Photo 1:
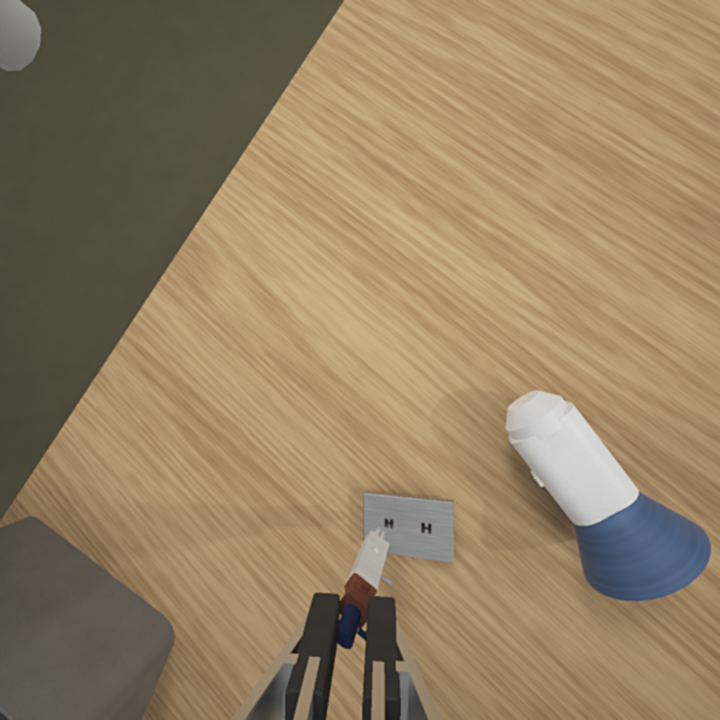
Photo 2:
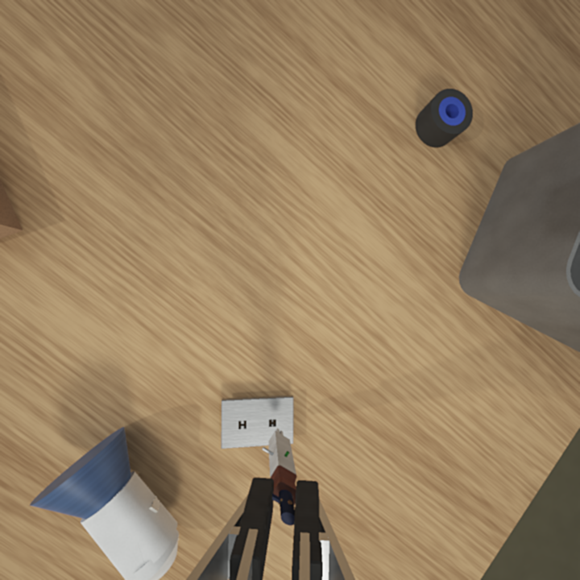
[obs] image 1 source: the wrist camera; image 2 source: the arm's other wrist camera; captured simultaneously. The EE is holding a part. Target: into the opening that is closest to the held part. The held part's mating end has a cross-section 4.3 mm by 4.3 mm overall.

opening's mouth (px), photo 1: (388, 523)
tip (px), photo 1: (379, 532)
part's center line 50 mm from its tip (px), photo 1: (357, 599)
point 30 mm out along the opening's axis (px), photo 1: (377, 554)
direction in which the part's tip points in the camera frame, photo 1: [0.22, -0.01, 0.98]
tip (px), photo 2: (278, 432)
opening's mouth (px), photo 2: (272, 423)
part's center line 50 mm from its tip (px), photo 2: (284, 485)
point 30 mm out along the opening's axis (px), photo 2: (276, 446)
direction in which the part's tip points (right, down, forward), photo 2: [-0.11, 0.02, 0.99]
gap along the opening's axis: 12.0 mm
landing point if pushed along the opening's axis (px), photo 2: (276, 423)
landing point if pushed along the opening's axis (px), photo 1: (383, 521)
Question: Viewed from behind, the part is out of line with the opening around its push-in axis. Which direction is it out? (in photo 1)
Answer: Clockwise
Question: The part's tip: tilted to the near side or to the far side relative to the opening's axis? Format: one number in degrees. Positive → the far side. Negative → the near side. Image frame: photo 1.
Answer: 1
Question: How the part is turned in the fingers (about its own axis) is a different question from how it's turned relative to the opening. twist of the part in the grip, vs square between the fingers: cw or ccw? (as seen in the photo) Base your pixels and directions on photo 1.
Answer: cw
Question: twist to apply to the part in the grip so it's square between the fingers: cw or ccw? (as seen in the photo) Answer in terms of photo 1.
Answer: ccw
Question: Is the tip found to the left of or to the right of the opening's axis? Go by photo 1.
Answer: left
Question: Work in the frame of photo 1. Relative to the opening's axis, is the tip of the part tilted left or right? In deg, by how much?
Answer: left, 1 degree
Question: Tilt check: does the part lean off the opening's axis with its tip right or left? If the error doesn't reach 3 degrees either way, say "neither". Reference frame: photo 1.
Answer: neither
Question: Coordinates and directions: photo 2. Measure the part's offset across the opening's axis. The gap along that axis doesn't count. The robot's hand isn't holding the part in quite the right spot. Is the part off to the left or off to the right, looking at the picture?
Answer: It's off to the right.
